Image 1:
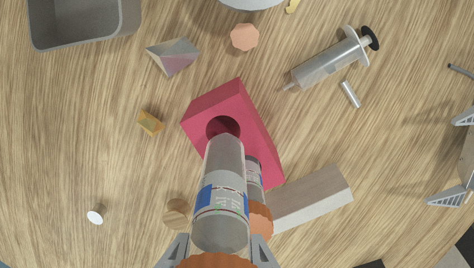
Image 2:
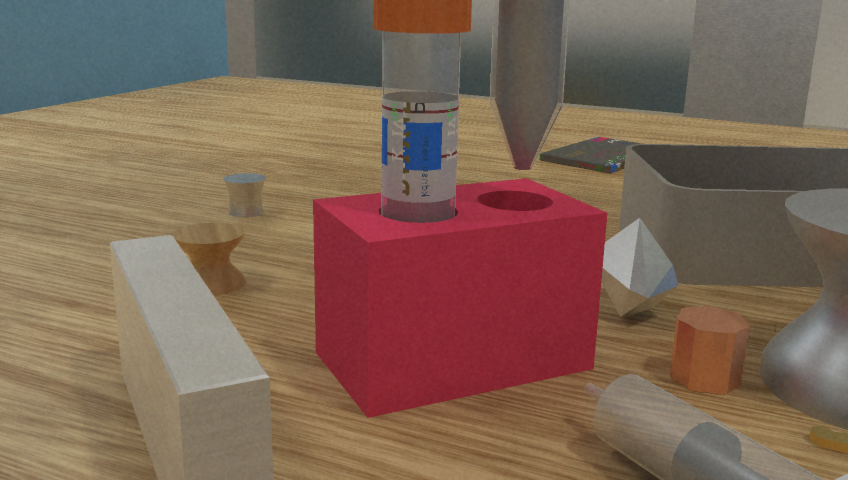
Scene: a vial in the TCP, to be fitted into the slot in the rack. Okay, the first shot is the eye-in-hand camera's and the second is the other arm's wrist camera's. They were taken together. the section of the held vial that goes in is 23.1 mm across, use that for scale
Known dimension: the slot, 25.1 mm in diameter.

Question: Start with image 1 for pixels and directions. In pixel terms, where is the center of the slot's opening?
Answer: (223, 131)
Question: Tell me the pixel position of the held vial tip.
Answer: (226, 136)
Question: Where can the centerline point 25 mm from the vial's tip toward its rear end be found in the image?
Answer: (224, 154)
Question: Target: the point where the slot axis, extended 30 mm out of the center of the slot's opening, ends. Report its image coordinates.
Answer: (220, 151)
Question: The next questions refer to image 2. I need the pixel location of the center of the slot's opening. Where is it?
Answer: (514, 200)
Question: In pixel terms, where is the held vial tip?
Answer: (522, 168)
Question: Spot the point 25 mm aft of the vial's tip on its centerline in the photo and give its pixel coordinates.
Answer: (526, 90)
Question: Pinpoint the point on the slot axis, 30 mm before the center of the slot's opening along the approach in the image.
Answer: (519, 109)
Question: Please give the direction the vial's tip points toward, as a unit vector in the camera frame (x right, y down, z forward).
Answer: [-0.02, 0.95, 0.31]
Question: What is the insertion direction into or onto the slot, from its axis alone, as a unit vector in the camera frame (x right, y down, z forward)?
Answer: [-0.02, 0.95, 0.30]
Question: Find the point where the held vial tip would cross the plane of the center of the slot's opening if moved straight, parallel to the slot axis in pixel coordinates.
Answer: (520, 202)
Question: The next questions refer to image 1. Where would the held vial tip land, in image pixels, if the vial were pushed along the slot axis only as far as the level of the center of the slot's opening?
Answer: (226, 129)
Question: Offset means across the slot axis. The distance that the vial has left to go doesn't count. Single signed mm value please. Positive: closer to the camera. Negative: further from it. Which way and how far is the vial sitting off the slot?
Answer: 2.0
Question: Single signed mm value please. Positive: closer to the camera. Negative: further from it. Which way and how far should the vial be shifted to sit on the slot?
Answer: -2.0
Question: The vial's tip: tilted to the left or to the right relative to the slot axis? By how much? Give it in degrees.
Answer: 1 degree left
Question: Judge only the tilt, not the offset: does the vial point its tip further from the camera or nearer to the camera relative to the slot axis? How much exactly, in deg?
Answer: 0 degrees
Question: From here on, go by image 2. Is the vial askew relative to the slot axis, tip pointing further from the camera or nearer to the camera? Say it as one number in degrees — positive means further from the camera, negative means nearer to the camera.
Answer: 1
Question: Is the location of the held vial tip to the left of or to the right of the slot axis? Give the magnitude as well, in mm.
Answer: 1.9 mm right
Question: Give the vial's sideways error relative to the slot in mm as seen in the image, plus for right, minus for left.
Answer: +1.9 mm
